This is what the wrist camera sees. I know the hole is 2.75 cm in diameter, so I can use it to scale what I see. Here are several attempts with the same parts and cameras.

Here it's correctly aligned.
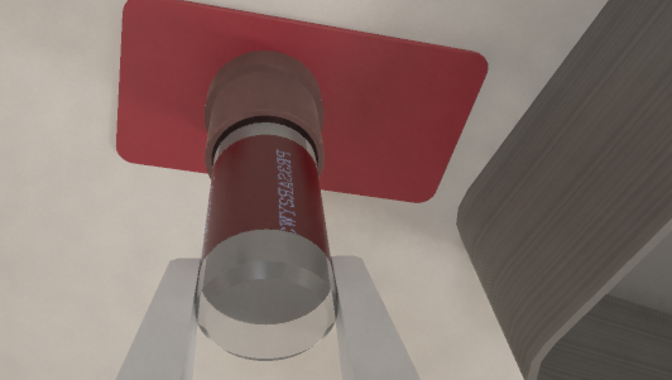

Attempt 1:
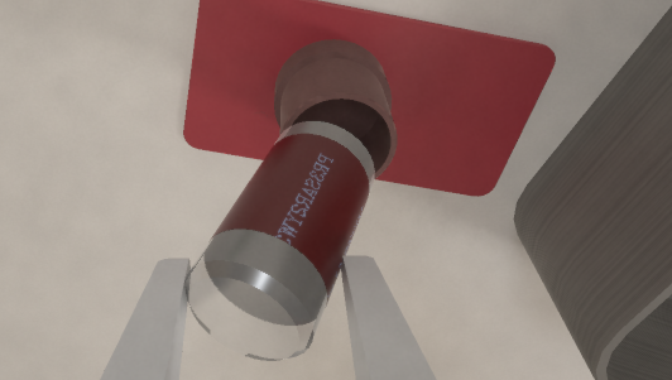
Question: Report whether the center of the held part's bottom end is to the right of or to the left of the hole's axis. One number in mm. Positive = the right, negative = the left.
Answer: -4
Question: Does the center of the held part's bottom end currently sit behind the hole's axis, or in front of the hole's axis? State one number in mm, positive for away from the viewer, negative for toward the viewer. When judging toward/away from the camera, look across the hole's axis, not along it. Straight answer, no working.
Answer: -1
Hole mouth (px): [338, 145]
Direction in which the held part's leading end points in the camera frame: [0.37, -0.54, 0.76]

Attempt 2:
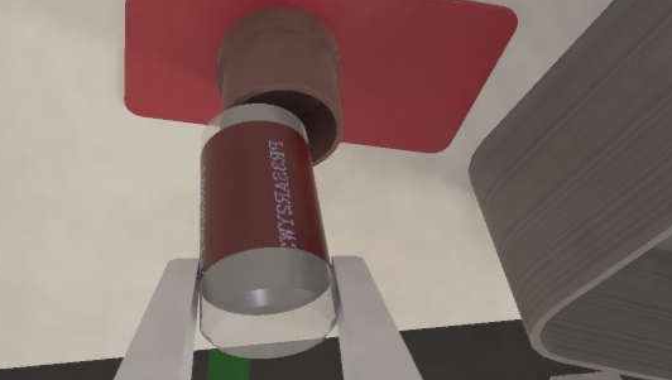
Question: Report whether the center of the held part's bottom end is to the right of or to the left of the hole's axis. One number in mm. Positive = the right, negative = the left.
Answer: -7
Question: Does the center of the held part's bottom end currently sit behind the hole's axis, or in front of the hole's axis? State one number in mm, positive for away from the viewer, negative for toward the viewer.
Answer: 0
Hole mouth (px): [281, 133]
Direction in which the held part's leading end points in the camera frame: [-0.09, -0.71, 0.70]

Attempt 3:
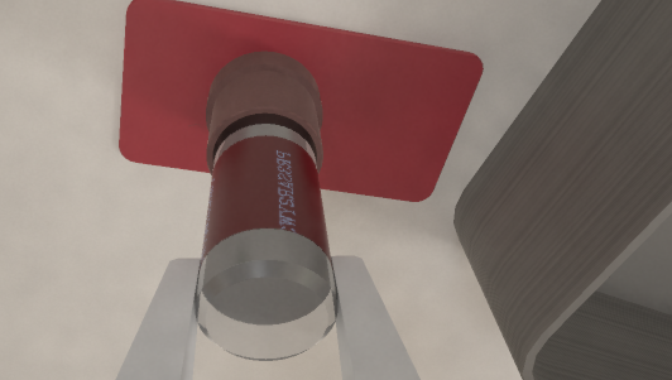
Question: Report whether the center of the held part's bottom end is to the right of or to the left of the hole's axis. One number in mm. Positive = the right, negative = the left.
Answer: 0
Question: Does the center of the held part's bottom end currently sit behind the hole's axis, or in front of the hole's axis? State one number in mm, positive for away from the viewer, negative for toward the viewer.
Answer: -1
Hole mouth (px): [264, 158]
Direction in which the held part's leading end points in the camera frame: [-0.02, -0.51, 0.86]

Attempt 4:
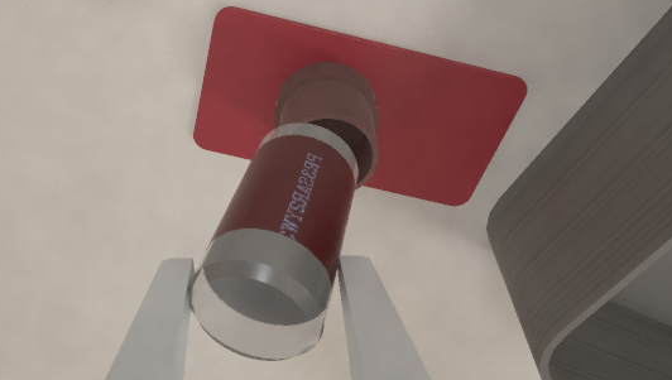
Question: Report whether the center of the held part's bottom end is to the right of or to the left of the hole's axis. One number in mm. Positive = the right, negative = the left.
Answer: -5
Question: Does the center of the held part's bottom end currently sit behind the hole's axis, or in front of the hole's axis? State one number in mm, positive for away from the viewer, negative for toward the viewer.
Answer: -14
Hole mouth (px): [327, 157]
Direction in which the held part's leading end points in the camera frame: [0.26, -0.52, 0.82]

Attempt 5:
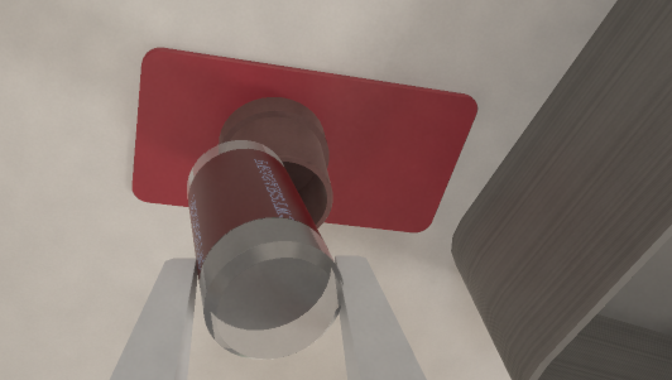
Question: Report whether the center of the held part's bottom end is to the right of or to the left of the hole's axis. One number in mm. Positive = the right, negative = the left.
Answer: -11
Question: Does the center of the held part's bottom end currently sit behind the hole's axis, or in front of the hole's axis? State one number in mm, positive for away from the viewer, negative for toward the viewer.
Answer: -11
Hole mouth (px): [278, 202]
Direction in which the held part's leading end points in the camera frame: [-0.20, -0.36, 0.91]
